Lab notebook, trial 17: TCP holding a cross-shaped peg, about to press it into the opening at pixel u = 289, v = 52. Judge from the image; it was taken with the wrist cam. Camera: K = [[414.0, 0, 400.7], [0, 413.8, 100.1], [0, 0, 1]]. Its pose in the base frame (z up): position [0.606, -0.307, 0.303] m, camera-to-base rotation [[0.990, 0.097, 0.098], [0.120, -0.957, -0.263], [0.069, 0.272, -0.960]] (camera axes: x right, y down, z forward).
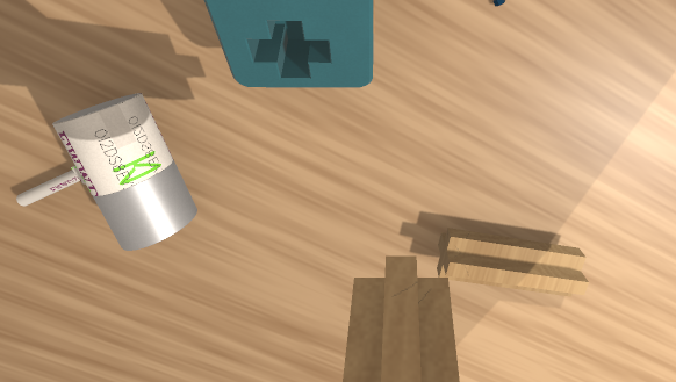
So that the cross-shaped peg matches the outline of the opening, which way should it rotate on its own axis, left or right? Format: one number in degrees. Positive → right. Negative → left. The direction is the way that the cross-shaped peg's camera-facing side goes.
+3

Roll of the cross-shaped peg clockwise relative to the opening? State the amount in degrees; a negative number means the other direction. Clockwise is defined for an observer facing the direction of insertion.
-3
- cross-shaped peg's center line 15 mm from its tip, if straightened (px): (403,351)

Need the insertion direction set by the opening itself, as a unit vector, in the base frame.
[-0.06, 0.57, -0.82]

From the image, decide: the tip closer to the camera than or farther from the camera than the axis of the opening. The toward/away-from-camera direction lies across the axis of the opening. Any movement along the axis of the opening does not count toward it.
farther

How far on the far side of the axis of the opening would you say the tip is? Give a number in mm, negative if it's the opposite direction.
+6.8
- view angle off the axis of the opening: 45°
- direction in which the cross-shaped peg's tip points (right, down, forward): [0.00, -0.51, 0.86]

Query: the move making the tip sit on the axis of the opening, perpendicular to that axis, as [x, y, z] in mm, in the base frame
[-38.2, 4.8, 5.9]
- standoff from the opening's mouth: 78.8 mm
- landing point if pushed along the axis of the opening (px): (392,72)

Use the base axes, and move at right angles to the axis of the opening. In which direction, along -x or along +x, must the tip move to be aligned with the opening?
-x

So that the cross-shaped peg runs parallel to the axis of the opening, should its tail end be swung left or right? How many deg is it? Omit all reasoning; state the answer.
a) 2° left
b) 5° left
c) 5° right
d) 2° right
c

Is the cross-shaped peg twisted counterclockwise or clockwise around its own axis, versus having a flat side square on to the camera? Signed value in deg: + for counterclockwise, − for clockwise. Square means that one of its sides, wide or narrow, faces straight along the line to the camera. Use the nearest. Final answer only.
0
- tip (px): (401,287)

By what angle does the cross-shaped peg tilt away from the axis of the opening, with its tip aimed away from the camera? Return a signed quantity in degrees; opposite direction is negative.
+19

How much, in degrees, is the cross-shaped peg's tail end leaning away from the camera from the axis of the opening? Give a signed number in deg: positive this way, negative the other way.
-19
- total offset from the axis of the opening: 38.9 mm
